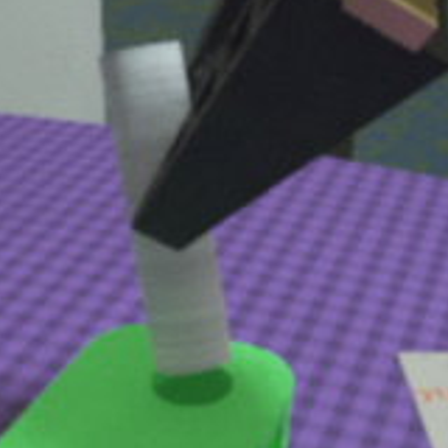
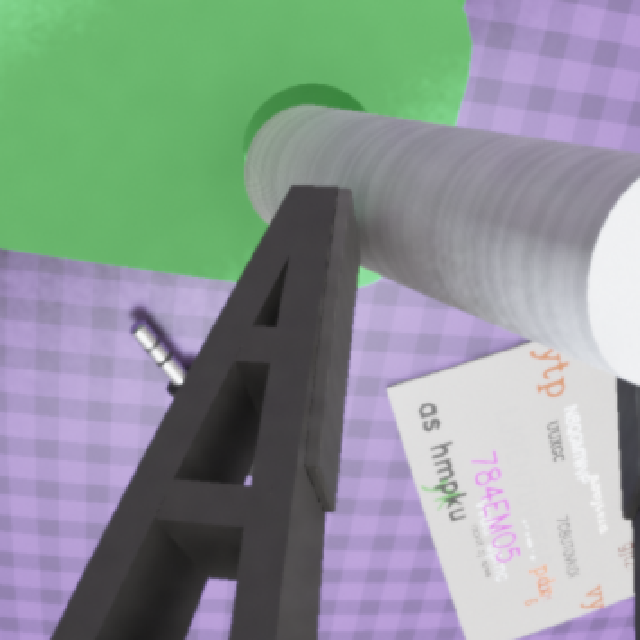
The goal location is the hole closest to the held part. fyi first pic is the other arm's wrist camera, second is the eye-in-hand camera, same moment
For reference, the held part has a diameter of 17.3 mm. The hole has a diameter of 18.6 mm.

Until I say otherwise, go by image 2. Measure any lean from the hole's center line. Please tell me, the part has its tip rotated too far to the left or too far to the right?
Too far to the left.
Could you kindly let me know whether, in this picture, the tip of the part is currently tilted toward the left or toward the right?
The tip is tilted toward the left.
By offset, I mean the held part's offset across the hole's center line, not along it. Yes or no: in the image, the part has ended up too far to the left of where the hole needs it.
Yes
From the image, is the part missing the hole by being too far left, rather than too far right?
Yes
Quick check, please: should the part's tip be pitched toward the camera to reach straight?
Yes
